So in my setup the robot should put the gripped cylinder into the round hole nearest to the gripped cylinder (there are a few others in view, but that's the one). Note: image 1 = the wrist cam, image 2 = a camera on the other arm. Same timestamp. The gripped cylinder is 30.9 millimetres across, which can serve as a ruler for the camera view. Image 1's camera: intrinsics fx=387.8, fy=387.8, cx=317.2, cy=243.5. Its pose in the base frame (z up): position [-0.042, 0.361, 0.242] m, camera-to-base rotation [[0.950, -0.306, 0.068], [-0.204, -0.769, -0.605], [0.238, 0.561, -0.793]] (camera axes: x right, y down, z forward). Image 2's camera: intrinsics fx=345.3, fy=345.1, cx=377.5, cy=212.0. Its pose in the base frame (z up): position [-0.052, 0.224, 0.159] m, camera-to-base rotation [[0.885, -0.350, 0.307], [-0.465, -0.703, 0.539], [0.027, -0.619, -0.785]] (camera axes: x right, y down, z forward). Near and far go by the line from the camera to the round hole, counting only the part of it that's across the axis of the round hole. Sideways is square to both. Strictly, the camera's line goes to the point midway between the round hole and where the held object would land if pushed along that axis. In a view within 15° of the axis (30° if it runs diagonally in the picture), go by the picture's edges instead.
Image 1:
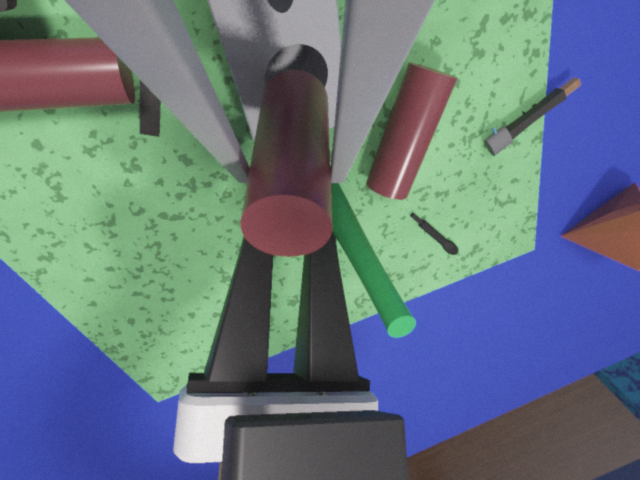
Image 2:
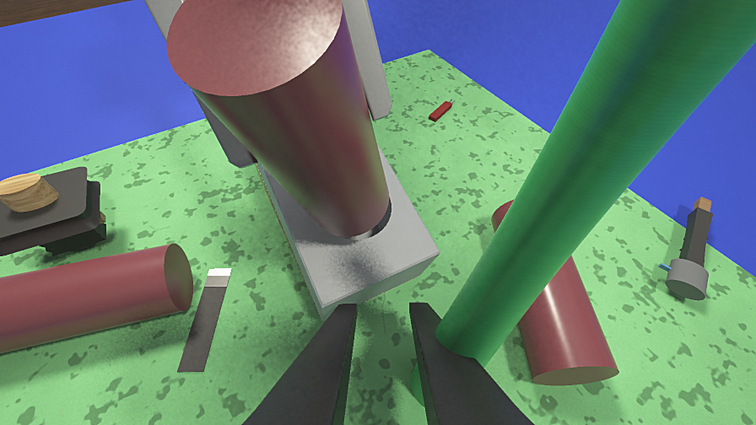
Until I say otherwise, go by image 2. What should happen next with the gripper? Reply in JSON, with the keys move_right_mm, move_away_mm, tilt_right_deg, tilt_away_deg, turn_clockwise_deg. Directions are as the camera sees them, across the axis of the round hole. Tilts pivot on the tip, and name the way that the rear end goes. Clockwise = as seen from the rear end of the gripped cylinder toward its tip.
{"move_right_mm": 2.8, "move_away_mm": 5.2, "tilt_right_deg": 15, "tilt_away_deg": 8, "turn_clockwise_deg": 0}
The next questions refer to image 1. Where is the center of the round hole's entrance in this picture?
(296, 78)
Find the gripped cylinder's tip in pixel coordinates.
(295, 102)
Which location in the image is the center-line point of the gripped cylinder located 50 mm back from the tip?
(290, 171)
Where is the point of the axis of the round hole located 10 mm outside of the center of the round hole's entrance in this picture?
(302, 88)
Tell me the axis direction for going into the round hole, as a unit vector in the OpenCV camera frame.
[-0.28, -0.73, 0.62]
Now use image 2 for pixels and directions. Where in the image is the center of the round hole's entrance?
(355, 205)
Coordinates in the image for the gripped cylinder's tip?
(349, 198)
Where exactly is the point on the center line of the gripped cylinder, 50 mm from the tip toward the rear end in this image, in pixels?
(308, 122)
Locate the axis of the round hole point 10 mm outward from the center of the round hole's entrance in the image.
(357, 194)
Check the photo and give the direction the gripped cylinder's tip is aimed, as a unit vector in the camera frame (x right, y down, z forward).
[0.13, 0.34, 0.93]
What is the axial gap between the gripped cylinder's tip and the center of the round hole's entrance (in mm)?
15 mm
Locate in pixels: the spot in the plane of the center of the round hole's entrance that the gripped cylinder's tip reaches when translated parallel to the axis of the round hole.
(346, 215)
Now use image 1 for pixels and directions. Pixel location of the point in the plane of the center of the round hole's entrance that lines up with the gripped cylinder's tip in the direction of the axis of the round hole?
(287, 86)
